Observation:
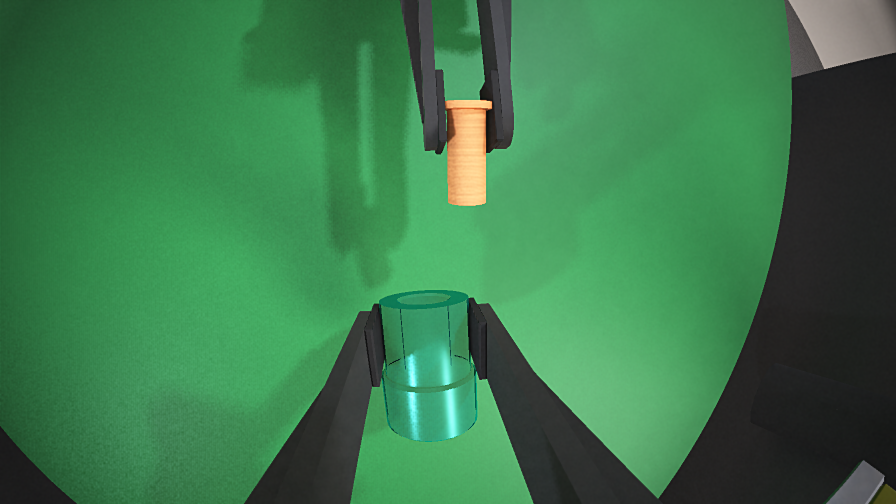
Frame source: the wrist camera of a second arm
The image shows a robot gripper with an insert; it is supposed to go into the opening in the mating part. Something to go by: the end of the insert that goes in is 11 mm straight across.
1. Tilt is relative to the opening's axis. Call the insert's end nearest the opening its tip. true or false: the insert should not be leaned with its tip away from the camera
true

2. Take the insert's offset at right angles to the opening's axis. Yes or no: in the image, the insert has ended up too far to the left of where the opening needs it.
No

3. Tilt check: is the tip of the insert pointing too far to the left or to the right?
left

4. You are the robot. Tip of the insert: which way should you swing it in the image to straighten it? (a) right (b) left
a

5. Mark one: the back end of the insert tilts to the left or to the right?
right
